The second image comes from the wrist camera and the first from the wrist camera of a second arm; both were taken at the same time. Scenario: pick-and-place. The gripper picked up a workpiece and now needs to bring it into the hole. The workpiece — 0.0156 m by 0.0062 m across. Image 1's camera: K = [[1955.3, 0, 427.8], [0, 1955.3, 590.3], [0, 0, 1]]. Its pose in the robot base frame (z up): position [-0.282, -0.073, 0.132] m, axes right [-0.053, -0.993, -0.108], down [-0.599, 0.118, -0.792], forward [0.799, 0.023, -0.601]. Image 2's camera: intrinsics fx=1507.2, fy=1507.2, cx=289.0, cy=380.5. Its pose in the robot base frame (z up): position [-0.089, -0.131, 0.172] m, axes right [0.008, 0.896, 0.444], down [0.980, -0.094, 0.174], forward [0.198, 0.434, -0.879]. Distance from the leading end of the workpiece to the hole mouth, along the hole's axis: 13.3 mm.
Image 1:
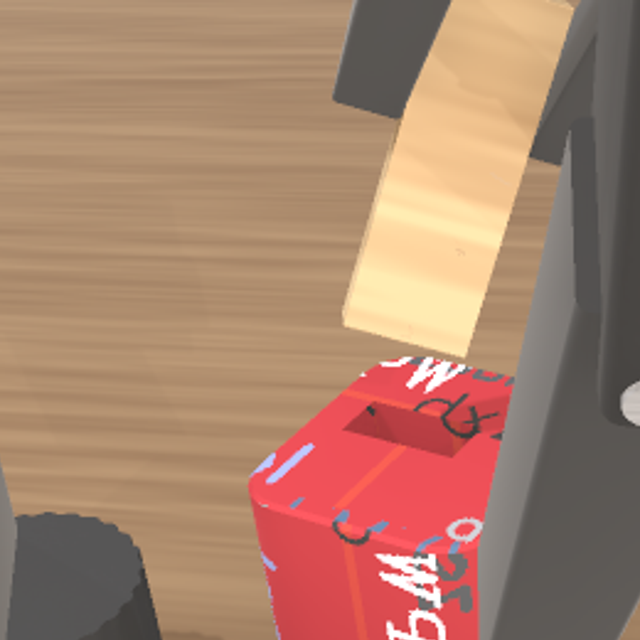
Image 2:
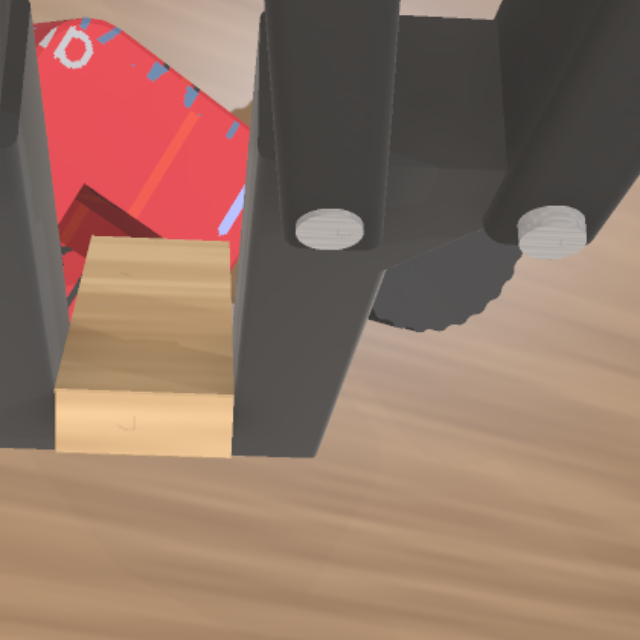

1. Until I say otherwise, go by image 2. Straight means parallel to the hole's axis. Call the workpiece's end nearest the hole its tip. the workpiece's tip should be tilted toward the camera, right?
yes

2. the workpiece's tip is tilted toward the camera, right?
no

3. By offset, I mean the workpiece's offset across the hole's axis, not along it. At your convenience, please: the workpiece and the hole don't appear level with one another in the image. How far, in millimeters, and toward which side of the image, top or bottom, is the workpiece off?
Toward the bottom, 0.8 mm

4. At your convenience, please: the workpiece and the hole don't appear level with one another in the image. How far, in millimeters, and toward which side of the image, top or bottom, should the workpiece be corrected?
Toward the top, 0.8 mm

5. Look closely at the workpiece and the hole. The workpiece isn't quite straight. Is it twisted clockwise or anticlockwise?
anticlockwise

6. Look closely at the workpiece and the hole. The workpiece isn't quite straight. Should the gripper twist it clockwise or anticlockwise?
clockwise

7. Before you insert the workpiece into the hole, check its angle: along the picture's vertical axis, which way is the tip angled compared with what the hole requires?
Up

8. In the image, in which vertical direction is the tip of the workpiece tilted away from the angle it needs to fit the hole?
Up
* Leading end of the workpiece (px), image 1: [402, 335]
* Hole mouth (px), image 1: [411, 428]
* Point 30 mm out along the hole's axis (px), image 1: [383, 216]
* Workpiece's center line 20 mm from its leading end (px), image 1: [449, 181]
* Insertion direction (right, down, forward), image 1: [0.11, 0.79, 0.60]
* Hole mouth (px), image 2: [123, 246]
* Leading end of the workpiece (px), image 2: [160, 264]
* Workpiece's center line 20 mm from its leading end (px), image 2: [153, 327]
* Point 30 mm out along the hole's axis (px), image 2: [222, 274]
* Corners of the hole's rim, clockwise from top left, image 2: [84, 183], [191, 257], [160, 308], [51, 235]
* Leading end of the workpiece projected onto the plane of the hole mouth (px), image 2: [120, 252]
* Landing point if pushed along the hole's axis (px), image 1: [414, 425]
